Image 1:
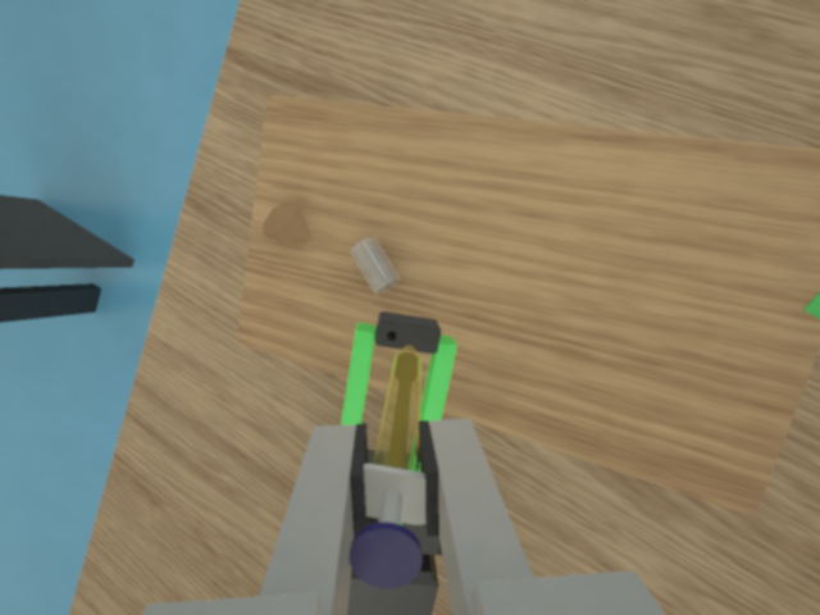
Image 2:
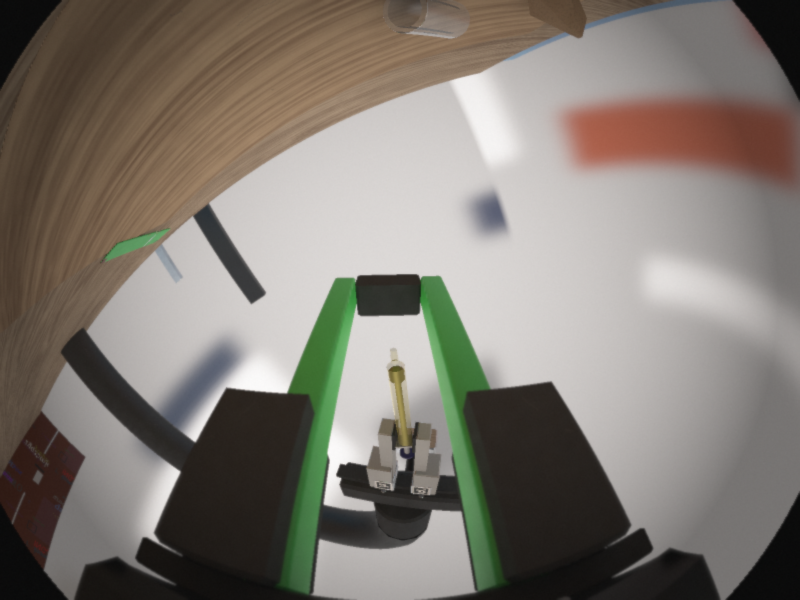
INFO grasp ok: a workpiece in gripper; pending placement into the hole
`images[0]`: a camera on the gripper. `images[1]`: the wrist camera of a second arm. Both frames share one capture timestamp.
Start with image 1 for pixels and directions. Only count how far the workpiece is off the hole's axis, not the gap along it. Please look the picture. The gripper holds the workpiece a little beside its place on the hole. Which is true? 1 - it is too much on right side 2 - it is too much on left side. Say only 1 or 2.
1

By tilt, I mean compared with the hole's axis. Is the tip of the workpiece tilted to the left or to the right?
The tip is tilted to the right.

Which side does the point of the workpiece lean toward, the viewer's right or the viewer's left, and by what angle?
The viewer's right, 5.5°

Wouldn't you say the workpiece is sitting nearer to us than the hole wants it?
Yes

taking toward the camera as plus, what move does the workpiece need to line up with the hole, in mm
-2.1 mm

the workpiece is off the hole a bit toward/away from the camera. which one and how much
toward, 2.1 mm
